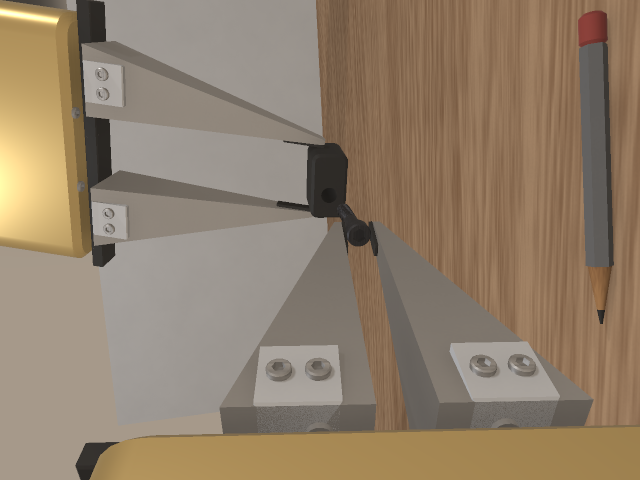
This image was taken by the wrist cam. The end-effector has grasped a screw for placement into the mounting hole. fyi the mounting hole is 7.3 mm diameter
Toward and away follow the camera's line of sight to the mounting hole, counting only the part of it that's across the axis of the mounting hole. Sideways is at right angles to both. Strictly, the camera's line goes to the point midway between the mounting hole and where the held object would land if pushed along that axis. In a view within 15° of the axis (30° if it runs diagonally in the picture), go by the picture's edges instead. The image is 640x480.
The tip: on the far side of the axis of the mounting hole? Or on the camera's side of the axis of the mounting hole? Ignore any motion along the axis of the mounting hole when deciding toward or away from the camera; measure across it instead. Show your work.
Tip at (343, 209), mounting hole at (329, 195)
Gap along the axis ≈ 11.1 mm
Pushed straight in, it lands at (339, 201)
Its miss has a component of 9.3 px away from the camera
Scale that way ≈ 2.06 px/mm
Offset = 9.3 / 2.06 = 4.5 mm
Final answer: far side
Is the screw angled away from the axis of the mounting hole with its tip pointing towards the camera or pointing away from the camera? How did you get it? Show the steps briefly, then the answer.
Tip at (343, 209)
30 mm back along its center line: (357, 233)
If it were straight, that would be at (355, 237)
The difference has a component of 3.2 px towards the camera
At about 2.37 px/mm, that's 3.2 / 2.37 = 1.4 mm
Its rear end leans asin(1.4 / 30) = 3° that way, so its tip points away from the camera
Final answer: away
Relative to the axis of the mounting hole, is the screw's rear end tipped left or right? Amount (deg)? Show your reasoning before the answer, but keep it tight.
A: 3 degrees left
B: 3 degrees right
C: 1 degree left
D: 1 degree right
Tip at (343, 209)
30 mm back along its center line: (357, 233)
If it were straight, that would be at (355, 237)
The difference has a component of 3.7 px right
At about 2.64 px/mm, that's 3.7 / 2.64 = 1.4 mm
Its rear end leans asin(1.4 / 30) = 3° that way, so its tip points left
Final answer: B
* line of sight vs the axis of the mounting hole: 21 degrees
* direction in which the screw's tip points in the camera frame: [-0.14, -0.35, 0.93]
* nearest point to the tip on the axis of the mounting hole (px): (332, 203)
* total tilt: 4 degrees
